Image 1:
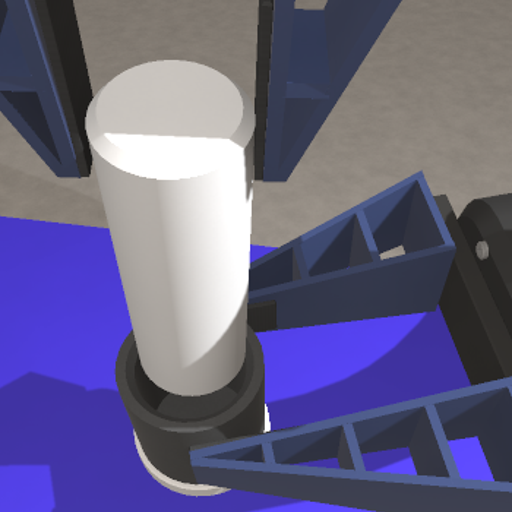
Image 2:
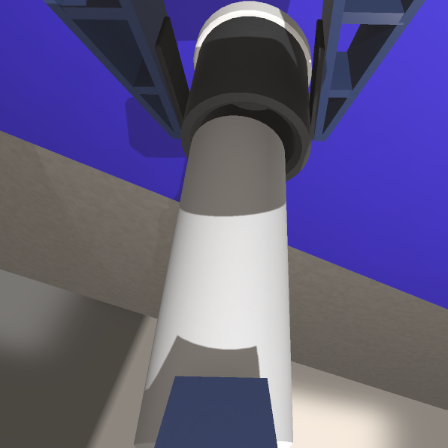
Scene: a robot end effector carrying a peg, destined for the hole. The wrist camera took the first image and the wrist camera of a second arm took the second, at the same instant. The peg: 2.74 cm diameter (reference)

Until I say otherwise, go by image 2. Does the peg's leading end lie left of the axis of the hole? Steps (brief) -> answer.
Leading end at [238, 150], hole at [246, 148]
Gap along the axis ≈ 2.0 mm
Pushed straight in, it lands at [239, 145]
Its miss has a component of 7.7 px left
Scale that way ≈ 3.34 px/mm
Offset = 7.7 / 3.34 = 2.3 mm
So: Yes
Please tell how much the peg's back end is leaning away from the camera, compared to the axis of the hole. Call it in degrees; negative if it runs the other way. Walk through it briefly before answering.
If it were straight, the peg would be seen about 46° from end-on
It's seen about 43° from end-on
Its back end leans 46 - 43 = 3° closer to the camera, so its leading end points farther from the camera
So: -3
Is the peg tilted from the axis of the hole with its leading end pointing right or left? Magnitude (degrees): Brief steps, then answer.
Leading end at [238, 150]
50 mm back along its center line: [226, 310]
If it were straight, that would be at [221, 314]
The difference has a component of 4.2 px right
At about 4.6 px/mm, that's 4.2 / 4.6 = 0.9 mm
Its back end leans asin(0.9 / 50) = 1° that way, so its leading end points left
So: Left, 1°
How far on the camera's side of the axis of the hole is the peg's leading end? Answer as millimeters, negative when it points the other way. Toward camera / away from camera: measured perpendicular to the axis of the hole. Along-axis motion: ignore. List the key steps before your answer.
Image 2: leading end at [238, 150], hole at [246, 148]
Image 1: leading end at [192, 352], hole at [189, 364]
Let g be the gap along the axis, d the offset away from image 2's camera, and s the offset to the right in image 2
s ≈ -2.3 mm
In image 2 it looks 0.7 mm out along the axis: 0.71 g + 0.71 d + 0.01 s = 0.7
In image 1 it looks 1.4 mm across the axis (right is positive): -0.98 d - 0.19 s = 1.4
Solving: g = 2.0 mm, d = -1.0 mm
So: 1.0
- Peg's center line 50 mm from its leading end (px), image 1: [180, 221]
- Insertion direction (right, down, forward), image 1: [0.02, 0.51, 0.86]
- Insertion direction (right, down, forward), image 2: [0.01, -0.86, 0.51]
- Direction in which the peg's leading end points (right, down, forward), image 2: [-0.02, -0.84, 0.55]
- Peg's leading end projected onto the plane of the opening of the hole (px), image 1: [193, 356]
